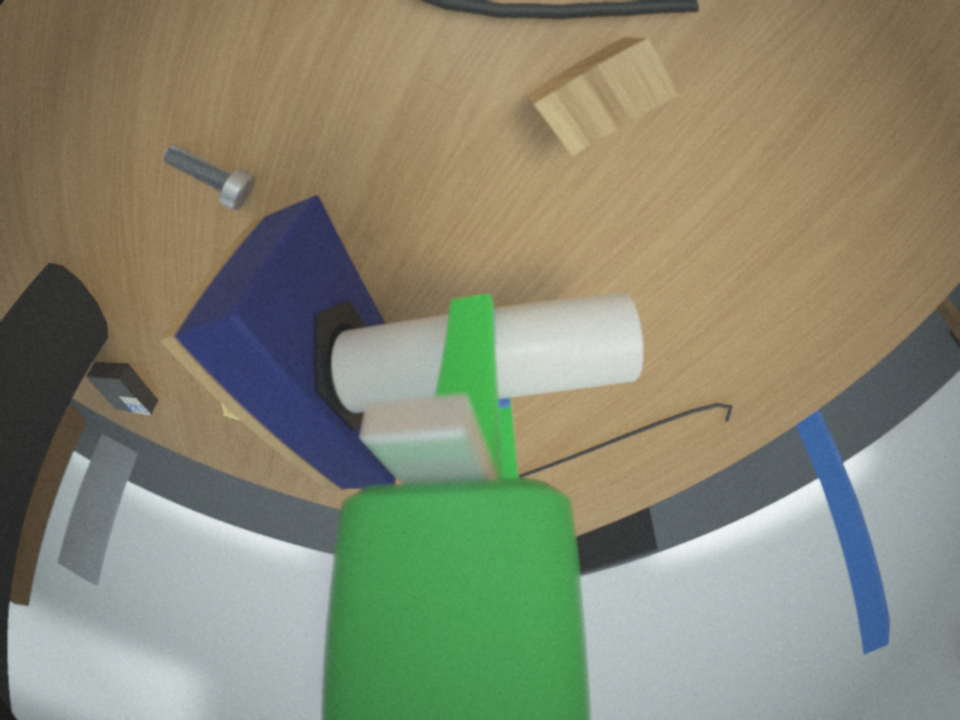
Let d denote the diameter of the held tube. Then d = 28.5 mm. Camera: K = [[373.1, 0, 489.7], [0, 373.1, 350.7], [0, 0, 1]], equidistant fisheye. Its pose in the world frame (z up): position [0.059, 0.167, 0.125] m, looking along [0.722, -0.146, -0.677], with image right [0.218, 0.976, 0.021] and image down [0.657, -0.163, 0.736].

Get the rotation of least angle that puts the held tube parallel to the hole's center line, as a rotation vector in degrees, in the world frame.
[0, 0, 3]
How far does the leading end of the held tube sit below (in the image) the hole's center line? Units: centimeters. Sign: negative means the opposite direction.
0.3
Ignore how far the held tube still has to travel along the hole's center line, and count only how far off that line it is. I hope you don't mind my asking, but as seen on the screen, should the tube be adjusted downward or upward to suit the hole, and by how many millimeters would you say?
Upward, 3 mm
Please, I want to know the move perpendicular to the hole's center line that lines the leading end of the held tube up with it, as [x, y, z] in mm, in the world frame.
[0.2, 0.0, -4.4]
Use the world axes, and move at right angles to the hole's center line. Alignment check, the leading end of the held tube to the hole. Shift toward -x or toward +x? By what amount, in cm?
0.0 cm
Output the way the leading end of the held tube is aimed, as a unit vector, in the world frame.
[-0.05, -1.00, 0.00]
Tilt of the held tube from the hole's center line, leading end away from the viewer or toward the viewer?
toward
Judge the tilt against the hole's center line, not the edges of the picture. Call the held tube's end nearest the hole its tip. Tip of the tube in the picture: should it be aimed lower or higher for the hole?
lower
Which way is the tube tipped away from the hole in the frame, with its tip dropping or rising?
rising
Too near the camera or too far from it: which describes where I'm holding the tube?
Too near the camera.
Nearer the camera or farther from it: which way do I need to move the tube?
Farther from it.
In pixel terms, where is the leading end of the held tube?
(353, 371)
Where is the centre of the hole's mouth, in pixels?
(351, 363)
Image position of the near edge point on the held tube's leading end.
(332, 375)
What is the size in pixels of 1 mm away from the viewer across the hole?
1.4
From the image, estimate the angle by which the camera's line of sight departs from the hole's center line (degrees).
60.3
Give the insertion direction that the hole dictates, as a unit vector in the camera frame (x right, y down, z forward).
[-0.98, 0.16, 0.15]
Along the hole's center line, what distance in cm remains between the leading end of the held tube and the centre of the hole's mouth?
0.2 cm
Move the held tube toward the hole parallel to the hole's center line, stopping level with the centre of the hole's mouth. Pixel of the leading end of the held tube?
(348, 372)
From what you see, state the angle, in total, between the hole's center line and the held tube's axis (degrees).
3.0
